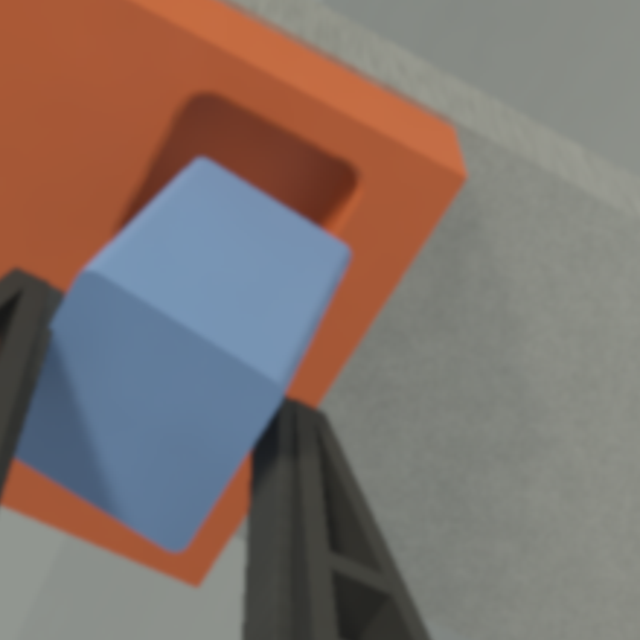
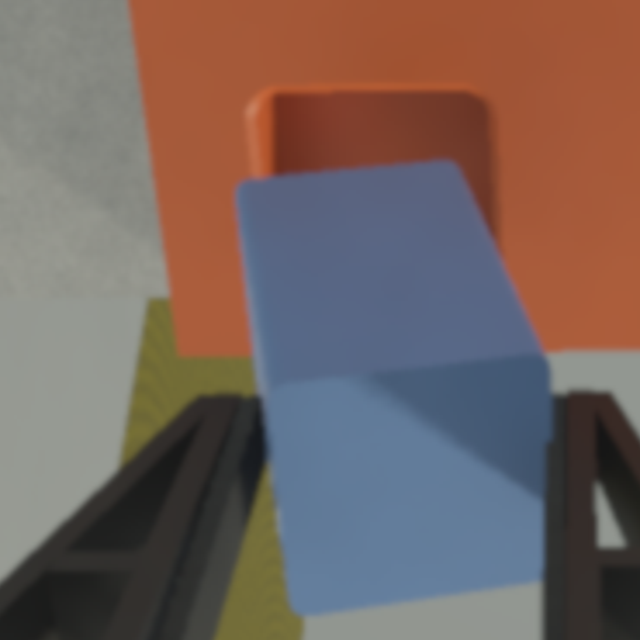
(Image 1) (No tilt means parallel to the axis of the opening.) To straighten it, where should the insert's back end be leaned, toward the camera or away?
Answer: It should be leaned away from the camera.
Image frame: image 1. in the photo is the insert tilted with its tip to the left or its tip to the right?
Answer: right
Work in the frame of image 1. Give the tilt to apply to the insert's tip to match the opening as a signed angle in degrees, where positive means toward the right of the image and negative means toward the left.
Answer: -12°
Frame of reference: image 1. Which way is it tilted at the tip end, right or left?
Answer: right
